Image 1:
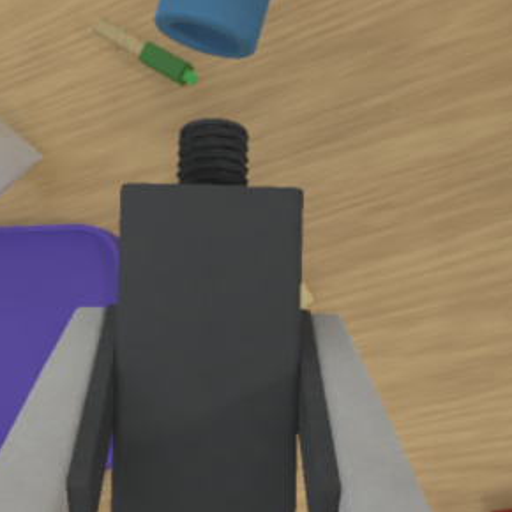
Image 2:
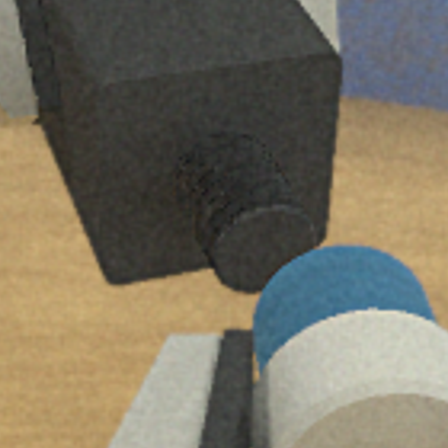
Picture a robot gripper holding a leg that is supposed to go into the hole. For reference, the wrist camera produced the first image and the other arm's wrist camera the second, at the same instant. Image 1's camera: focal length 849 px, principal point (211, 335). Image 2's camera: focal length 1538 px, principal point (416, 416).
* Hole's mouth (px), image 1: (203, 38)
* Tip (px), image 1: (213, 132)
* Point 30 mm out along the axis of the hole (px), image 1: (144, 247)
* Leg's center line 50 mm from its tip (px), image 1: (203, 499)
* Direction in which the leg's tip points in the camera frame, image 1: [0.03, -0.98, 0.19]
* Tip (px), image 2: (266, 253)
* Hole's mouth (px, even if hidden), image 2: (340, 322)
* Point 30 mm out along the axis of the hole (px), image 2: (298, 172)
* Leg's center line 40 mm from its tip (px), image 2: (132, 15)
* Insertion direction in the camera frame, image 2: [0.18, 0.54, -0.82]
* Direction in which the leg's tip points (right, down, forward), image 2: [0.41, 0.68, -0.61]
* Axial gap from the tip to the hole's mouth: 12 mm
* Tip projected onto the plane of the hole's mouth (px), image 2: (281, 320)
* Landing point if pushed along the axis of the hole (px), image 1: (238, 47)
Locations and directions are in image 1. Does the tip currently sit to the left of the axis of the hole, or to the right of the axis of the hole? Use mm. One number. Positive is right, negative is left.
5
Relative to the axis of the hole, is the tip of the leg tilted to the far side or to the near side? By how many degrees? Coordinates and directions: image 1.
Far side, 15°
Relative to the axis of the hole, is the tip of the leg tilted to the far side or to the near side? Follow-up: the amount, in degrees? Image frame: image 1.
Far side, 15°
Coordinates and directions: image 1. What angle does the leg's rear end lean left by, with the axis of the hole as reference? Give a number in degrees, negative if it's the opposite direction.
-13
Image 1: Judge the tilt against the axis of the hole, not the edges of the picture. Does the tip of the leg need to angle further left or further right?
Further right
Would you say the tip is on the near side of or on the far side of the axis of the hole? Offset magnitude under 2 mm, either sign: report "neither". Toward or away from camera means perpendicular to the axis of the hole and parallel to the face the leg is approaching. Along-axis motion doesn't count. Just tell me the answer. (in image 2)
neither
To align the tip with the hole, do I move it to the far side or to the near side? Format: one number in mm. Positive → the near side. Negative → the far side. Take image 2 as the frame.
-2
